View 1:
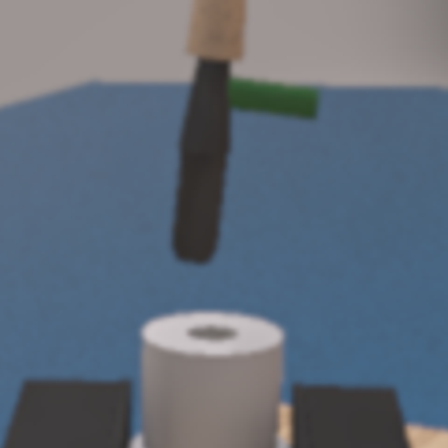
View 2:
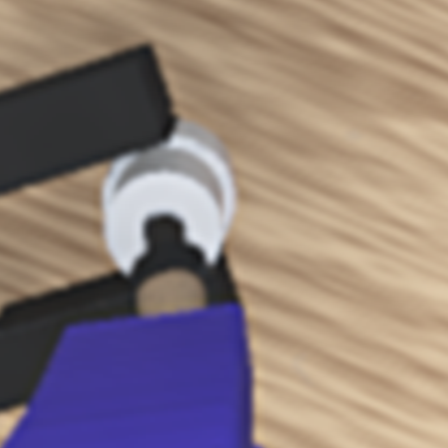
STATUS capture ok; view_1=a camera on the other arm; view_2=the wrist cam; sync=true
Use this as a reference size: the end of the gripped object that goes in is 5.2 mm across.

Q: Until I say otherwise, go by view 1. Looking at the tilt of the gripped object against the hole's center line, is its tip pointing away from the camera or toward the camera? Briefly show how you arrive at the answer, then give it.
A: If it were straight, the gripped object would be seen about 76° from end-on
It's seen about 79° from end-on
Its tail end leans 79 - 76 = 3° away from the camera, so its tip points toward the camera
Final answer: Toward
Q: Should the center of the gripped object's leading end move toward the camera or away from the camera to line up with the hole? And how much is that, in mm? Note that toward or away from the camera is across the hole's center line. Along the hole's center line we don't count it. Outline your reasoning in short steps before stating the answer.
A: View 1: tip at (192, 260), hole at (213, 333)
View 2: tip at (164, 228), hole at (163, 229)
Let g be the gap along the axis, d the offset away from view 1's camera, and s the offset to the right in view 1
s ≈ -2.4 mm
In view 1 it looks 7.8 mm out along the axis: 0.96 g + 0.29 d = 7.8
In view 2 it looks 0.0 mm across the axis (right is positive): 0.88 d + 0.48 s = 0.0
Solving: g = 7.7 mm, d = 1.3 mm
Final answer: Toward, 1.3 mm
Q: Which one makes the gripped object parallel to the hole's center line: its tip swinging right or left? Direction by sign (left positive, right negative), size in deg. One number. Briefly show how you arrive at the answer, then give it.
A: Tip at (192, 260)
20 mm back along its center line: (212, 75)
If it were straight, that would be at (195, 75)
The difference has a component of 16.5 px right
At about 9.53 px/mm, that's 16.5 / 9.53 = 1.7 mm
Its tail end leans asin(1.7 / 20) = 5° that way, so its tip points left
Final answer: -5
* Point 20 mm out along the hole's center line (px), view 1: (216, 152)
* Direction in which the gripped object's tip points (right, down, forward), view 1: [-0.13, 0.96, 0.26]
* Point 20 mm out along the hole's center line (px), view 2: (155, 280)
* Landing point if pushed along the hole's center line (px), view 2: (167, 210)
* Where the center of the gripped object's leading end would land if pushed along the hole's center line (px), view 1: (191, 329)
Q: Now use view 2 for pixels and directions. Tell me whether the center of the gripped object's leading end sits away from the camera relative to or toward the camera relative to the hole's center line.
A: Toward
